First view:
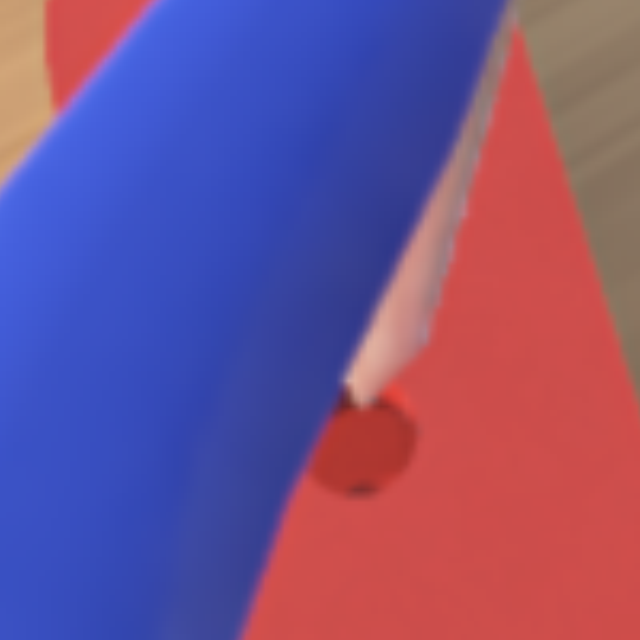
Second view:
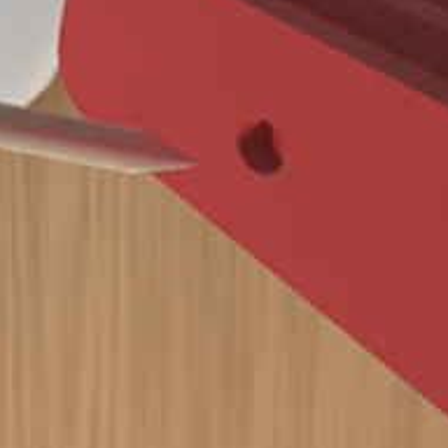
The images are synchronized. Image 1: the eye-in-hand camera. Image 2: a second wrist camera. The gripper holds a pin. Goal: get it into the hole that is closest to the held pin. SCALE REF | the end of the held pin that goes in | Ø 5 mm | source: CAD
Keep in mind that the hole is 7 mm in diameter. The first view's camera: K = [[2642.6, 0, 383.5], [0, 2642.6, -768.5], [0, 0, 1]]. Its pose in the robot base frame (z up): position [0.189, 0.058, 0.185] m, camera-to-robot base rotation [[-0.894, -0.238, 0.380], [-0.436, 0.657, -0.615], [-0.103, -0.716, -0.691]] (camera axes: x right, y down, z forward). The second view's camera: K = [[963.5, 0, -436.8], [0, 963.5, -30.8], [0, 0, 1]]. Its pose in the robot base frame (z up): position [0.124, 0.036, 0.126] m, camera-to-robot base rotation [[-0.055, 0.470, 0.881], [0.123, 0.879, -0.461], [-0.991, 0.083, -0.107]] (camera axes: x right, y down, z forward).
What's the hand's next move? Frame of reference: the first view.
Swing the pin's tail end 16° left and 4° toward the camera, pivoting on its tip. Shift the pin 1 mm left and 3 mm away from the camera. Then guide it straight in.
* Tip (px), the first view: (362,399)
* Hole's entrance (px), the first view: (357,433)
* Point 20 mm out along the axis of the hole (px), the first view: (314,278)
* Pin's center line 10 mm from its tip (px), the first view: (389,293)
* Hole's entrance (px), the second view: (259,146)
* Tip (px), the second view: (194,162)
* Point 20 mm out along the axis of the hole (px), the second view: (103,163)
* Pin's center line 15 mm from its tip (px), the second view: (78,140)
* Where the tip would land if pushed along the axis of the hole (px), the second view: (280,153)
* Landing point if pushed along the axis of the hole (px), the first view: (383,478)
